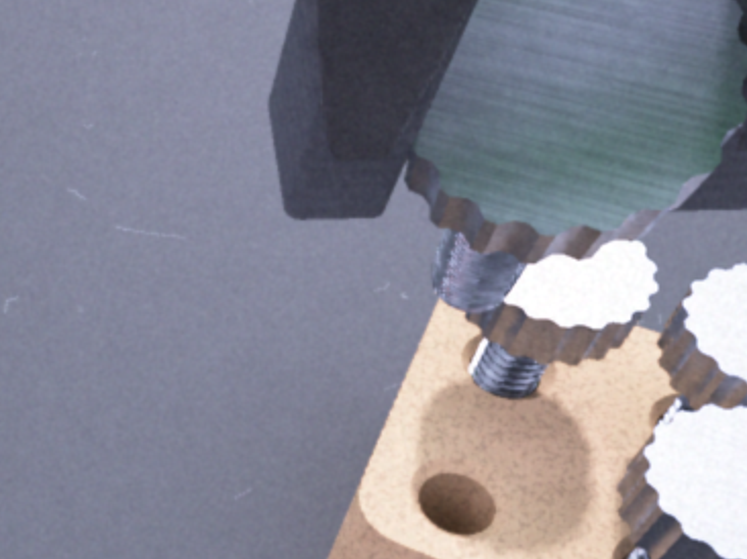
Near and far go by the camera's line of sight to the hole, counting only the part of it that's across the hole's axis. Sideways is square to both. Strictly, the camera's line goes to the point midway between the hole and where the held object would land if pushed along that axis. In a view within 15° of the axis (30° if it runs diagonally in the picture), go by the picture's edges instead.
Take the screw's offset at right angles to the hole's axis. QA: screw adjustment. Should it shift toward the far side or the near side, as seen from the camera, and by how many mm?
Near side, 6.7 mm

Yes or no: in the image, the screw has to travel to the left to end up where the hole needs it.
No

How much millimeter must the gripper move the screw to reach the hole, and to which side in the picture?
13.5 mm to the right

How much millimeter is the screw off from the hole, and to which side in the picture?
13.5 mm to the left

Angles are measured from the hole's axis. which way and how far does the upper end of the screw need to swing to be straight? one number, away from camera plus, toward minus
+32°
